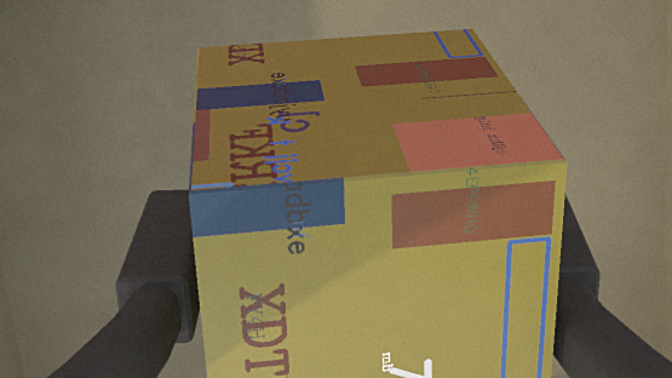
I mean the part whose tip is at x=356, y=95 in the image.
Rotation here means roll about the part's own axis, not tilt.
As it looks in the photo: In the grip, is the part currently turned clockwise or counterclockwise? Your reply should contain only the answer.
Counterclockwise
